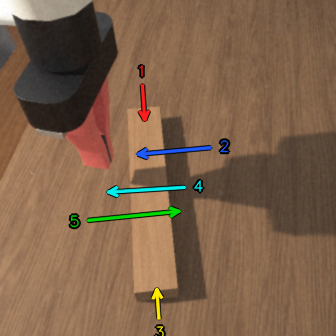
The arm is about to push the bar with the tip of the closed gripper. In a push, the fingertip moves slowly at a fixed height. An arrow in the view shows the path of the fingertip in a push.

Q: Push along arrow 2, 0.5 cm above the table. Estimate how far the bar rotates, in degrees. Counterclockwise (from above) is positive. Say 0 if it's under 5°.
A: 20

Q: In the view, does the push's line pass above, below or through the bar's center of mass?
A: Above it

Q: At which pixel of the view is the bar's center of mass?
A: (149, 191)

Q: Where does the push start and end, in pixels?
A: From (210, 147) to (138, 154)
